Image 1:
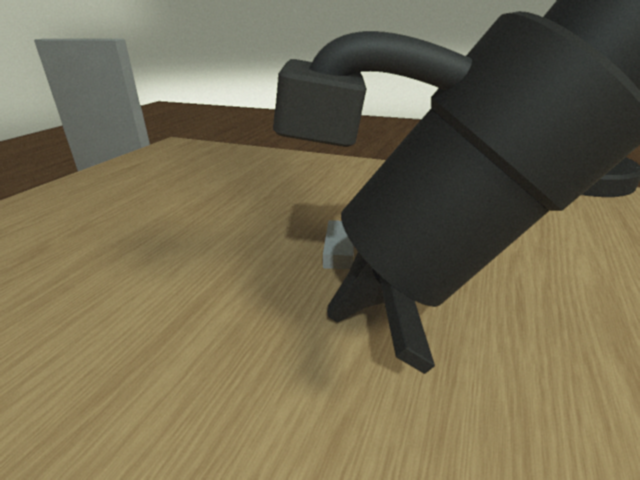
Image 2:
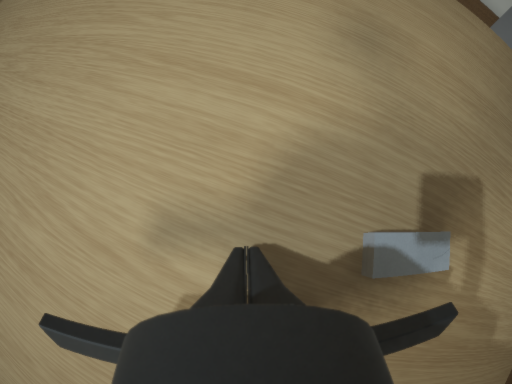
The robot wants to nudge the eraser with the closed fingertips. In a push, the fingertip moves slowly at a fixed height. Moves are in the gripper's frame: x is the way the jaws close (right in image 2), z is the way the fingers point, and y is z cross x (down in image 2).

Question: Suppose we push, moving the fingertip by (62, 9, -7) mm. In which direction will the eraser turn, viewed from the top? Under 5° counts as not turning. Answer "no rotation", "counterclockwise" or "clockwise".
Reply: counterclockwise

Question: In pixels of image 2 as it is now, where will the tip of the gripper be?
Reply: (383, 267)
